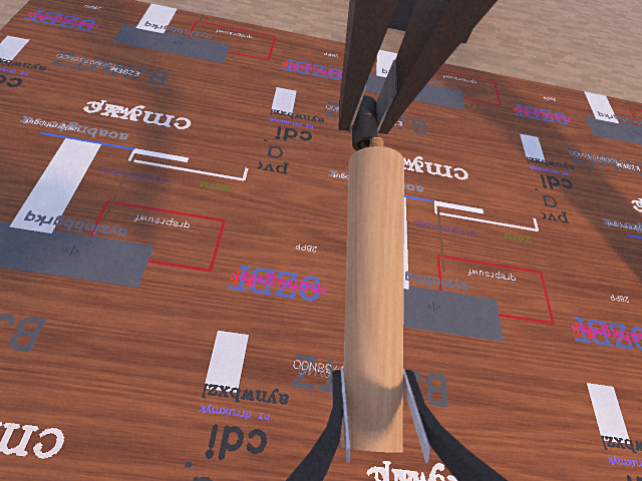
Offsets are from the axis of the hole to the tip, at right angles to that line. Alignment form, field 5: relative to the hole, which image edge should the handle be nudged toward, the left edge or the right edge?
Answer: Left edge

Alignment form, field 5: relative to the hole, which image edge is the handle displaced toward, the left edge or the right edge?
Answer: Right edge

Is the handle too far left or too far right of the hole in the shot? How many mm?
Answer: Right, 5.2 mm

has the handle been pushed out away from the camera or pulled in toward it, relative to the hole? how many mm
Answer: pulled in toward the camera, 6.1 mm

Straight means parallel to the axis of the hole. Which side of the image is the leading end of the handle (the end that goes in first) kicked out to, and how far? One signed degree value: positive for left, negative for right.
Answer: -2°
